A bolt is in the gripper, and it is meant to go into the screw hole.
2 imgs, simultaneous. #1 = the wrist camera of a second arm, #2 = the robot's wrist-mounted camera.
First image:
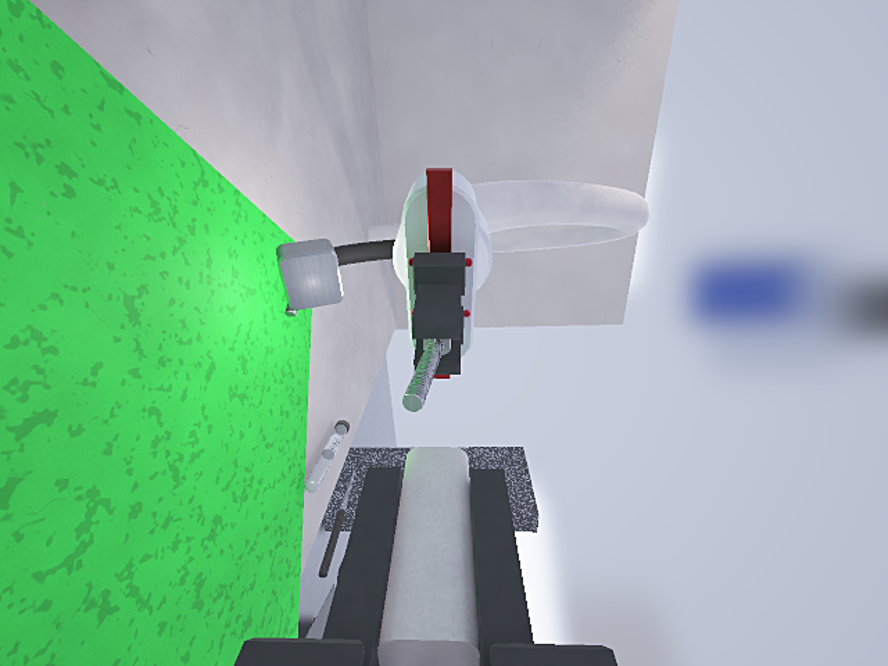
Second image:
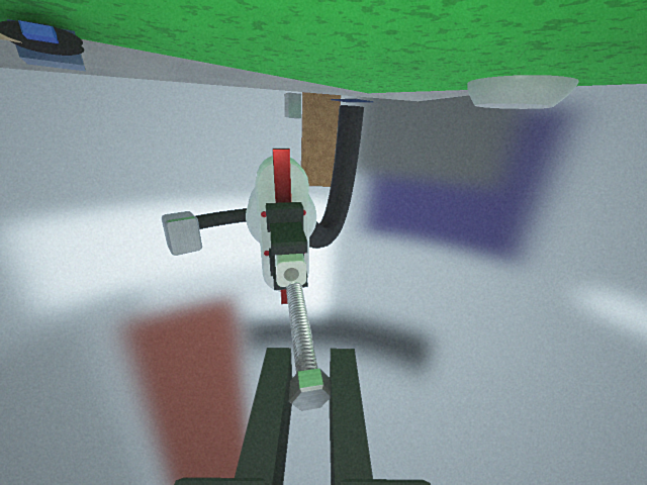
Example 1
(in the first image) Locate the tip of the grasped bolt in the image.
(412, 403)
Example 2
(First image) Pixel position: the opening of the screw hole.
(437, 470)
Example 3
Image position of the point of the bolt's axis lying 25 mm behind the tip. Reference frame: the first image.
(426, 368)
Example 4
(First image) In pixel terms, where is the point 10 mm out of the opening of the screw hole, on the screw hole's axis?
(438, 445)
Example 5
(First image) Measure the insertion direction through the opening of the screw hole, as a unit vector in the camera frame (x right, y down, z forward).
[-0.02, 0.42, -0.91]
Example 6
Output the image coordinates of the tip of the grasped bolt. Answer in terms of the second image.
(294, 287)
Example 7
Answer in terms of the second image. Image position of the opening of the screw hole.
(291, 274)
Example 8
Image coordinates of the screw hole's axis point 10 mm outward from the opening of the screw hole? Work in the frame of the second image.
(292, 283)
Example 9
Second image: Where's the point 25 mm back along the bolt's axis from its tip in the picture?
(300, 328)
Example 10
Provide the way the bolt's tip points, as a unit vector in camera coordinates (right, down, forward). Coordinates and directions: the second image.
[-0.19, -0.52, 0.84]
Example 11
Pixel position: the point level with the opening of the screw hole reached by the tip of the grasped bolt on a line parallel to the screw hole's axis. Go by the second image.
(289, 259)
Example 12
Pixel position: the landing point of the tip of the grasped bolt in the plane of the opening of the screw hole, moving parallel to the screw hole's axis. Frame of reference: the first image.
(402, 467)
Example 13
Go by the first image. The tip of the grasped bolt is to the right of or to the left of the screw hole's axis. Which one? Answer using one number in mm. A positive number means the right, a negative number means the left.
-10
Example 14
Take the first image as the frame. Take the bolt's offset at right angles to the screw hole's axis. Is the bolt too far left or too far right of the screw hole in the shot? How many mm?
Left, 10 mm
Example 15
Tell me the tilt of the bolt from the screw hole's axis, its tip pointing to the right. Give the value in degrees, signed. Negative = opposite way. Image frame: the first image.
-8
